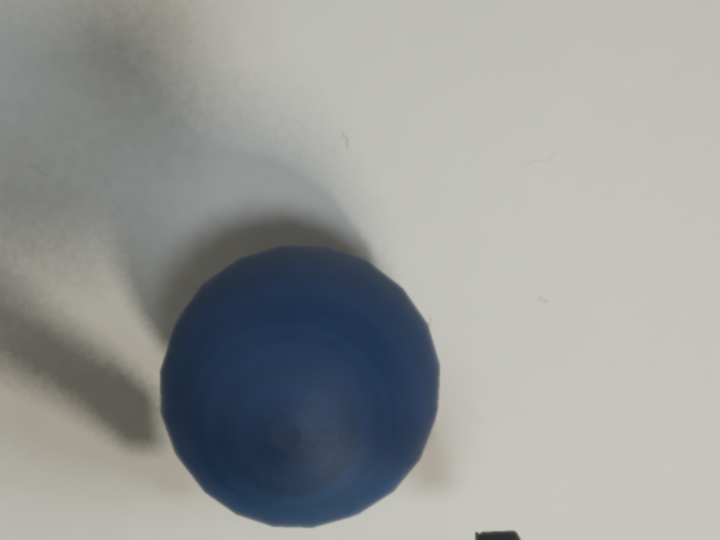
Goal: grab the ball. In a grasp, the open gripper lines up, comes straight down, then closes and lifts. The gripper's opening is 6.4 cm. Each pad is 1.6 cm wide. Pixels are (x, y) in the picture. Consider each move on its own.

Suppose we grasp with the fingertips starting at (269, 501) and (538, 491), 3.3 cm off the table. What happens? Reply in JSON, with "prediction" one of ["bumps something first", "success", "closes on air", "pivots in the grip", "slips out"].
{"prediction": "bumps something first"}

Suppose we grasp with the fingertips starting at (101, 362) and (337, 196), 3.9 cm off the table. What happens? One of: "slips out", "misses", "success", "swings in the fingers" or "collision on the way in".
slips out

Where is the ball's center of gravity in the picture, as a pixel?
(302, 380)
